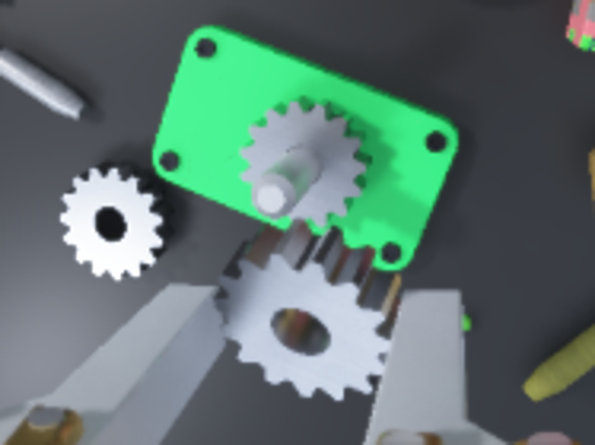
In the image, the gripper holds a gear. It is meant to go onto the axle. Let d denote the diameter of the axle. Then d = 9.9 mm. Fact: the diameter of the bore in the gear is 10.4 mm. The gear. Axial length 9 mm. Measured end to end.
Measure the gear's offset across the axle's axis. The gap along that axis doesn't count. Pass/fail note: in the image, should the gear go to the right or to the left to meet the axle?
To the left

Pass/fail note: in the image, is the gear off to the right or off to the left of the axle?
Off to the right

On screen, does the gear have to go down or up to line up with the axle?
Up

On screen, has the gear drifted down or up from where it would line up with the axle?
Down

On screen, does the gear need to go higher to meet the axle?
Yes

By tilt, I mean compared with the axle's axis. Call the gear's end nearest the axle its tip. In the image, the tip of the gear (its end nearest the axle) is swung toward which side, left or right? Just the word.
right

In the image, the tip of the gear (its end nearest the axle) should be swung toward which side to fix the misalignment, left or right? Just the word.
left

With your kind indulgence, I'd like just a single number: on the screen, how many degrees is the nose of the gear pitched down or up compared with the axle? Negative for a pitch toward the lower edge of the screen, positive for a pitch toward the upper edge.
+18.5°
